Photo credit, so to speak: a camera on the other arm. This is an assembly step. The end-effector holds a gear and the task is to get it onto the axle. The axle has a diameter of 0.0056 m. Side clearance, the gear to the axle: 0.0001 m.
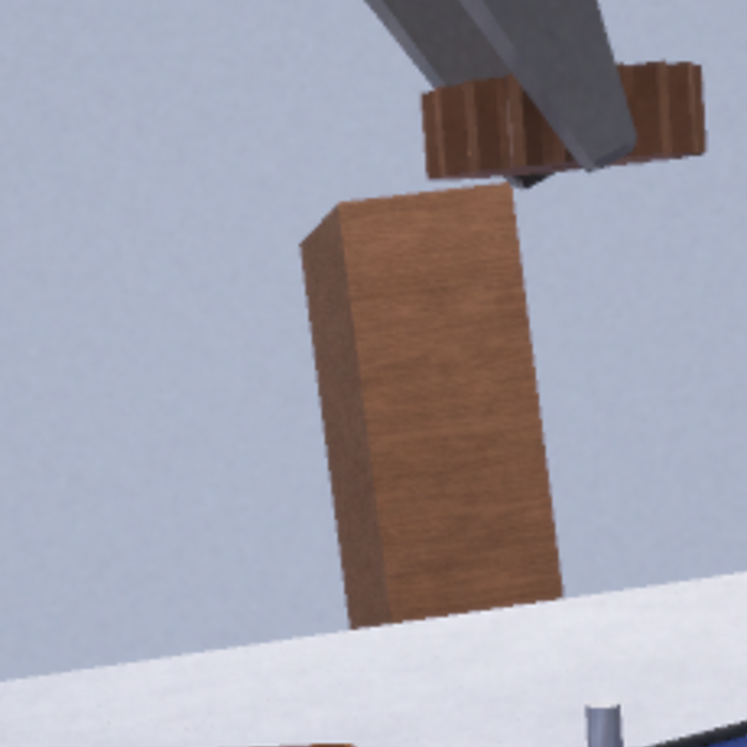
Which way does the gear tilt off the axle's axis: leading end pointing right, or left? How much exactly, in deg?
0°

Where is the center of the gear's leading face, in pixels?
(564, 167)

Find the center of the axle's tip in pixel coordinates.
(602, 702)

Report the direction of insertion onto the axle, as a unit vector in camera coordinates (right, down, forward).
[0.09, 0.99, 0.11]

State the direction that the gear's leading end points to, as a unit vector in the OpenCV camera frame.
[0.09, 0.99, 0.12]

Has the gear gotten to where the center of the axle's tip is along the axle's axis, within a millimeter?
no

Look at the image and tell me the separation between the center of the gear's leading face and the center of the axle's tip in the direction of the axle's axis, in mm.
84.5

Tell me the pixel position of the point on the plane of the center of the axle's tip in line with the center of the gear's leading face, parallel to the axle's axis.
(602, 702)
